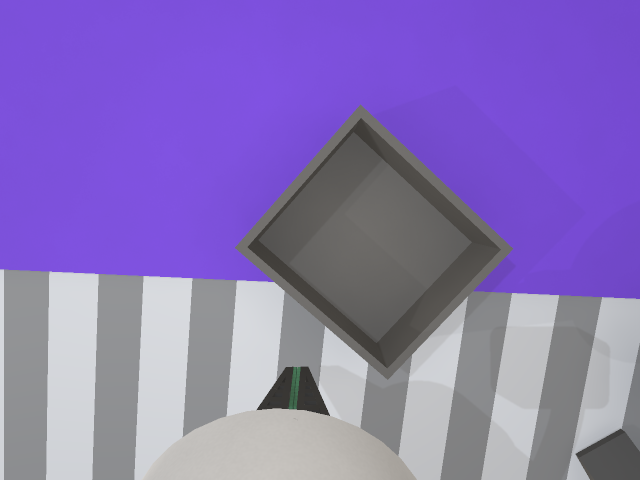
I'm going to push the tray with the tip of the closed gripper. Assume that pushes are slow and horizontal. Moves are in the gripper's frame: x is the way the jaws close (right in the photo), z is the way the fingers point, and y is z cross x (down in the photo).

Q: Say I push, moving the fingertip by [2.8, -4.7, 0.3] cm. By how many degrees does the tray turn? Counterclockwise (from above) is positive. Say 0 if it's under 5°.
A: 0
